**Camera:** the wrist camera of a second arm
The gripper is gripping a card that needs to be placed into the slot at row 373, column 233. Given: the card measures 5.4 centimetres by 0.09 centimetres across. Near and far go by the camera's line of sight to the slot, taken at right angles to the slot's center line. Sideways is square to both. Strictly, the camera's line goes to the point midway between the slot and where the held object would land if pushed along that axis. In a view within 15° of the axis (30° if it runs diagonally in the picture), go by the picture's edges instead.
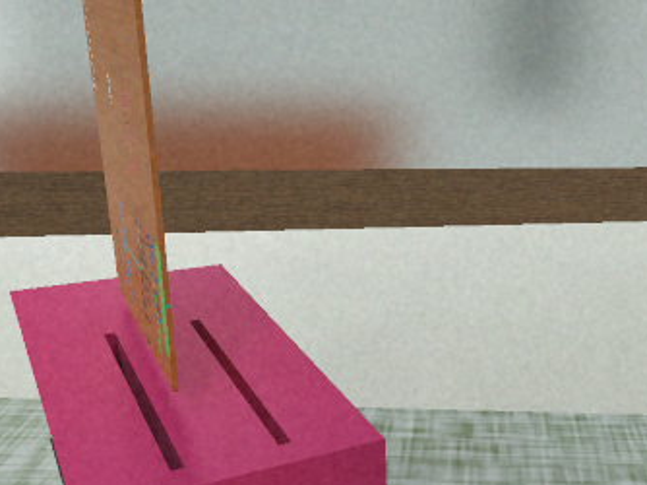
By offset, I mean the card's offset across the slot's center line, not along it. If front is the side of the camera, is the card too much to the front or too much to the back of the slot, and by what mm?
Too much to the back, 16 mm.

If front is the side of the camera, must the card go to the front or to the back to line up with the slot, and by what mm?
To the front, 16 mm.

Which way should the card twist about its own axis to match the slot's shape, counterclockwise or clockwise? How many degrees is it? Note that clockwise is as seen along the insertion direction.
counterclockwise, 1 deg

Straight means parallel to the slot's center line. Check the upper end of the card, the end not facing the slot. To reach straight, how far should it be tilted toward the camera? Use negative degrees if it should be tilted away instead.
2°

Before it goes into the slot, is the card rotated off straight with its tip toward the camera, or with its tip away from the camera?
It's rotated with its tip toward the camera.

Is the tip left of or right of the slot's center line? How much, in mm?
left, 14 mm

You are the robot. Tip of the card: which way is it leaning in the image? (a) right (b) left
b

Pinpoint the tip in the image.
(145, 334)

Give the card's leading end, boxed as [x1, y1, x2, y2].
[120, 291, 177, 389]

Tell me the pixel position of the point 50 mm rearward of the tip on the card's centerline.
(110, 30)

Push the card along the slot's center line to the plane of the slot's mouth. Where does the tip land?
(147, 346)

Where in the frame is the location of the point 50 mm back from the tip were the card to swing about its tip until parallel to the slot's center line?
(82, 29)
